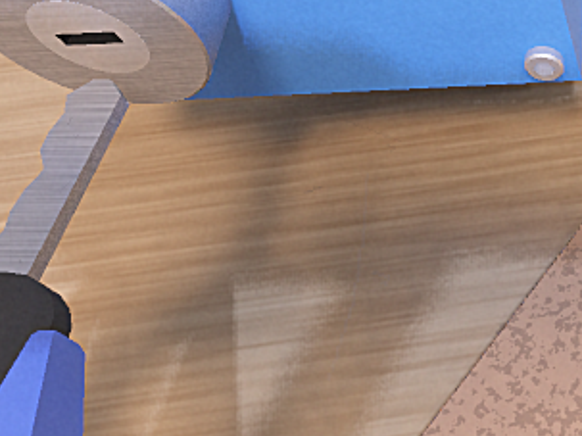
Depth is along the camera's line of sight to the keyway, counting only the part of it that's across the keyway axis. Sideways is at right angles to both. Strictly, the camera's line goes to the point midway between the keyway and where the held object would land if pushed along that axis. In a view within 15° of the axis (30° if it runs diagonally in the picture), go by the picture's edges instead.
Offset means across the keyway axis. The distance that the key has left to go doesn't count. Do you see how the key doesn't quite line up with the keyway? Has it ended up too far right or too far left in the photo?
It's ended up too far right.

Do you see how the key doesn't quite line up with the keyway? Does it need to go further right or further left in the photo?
It needs to go further left.

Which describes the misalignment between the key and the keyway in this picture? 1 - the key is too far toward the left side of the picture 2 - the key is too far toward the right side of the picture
2

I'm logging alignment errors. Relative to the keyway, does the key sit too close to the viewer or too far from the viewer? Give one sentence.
It sits too far from the viewer.

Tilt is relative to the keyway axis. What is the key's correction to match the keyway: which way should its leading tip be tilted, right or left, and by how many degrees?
Left, 4 degrees

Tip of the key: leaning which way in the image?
Right

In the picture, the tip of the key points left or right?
right
